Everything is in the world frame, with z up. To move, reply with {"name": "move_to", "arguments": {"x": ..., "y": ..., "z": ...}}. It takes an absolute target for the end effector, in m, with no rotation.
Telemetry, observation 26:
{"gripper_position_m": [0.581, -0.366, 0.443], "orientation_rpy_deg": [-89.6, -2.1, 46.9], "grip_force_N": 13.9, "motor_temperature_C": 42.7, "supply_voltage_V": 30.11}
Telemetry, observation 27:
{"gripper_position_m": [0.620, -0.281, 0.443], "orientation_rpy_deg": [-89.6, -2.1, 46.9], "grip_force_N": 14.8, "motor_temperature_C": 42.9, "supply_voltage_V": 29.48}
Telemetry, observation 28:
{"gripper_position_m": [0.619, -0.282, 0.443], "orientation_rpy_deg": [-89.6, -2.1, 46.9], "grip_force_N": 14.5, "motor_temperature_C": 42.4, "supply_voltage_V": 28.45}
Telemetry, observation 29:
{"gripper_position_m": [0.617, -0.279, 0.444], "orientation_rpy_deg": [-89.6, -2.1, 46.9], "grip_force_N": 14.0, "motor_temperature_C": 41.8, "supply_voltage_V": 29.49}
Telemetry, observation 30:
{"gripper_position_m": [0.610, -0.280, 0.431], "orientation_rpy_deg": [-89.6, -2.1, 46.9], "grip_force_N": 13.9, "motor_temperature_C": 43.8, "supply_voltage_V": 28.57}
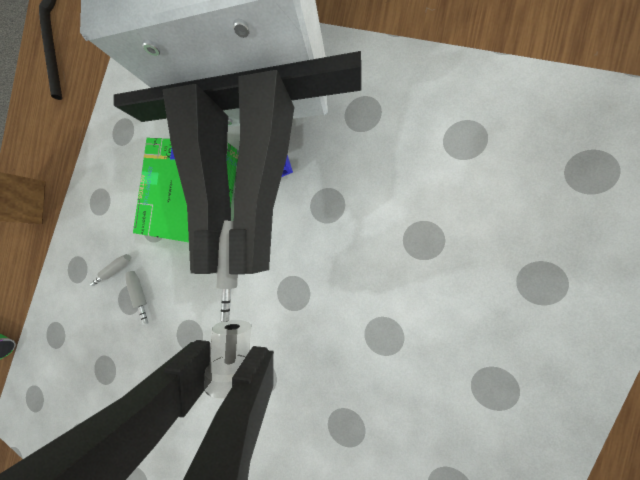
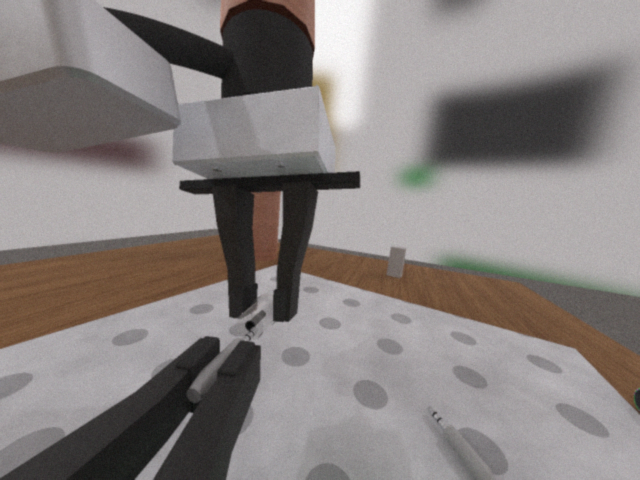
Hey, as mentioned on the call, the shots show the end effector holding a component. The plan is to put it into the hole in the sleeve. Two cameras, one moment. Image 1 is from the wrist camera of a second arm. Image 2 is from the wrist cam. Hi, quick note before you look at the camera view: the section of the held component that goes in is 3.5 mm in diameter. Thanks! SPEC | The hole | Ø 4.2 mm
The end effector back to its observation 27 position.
{"name": "move_to", "arguments": {"x": 0.620, "y": -0.281, "z": 0.443}}
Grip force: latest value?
13.9 N
